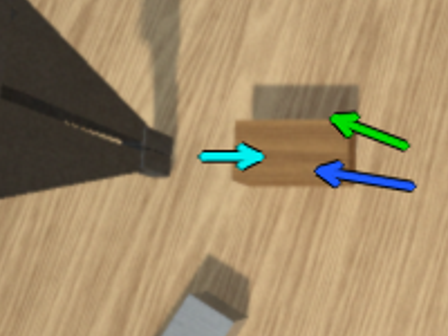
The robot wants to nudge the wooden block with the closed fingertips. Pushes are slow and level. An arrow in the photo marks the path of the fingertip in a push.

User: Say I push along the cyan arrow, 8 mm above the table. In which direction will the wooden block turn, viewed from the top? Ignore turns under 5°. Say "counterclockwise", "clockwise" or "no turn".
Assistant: no turn
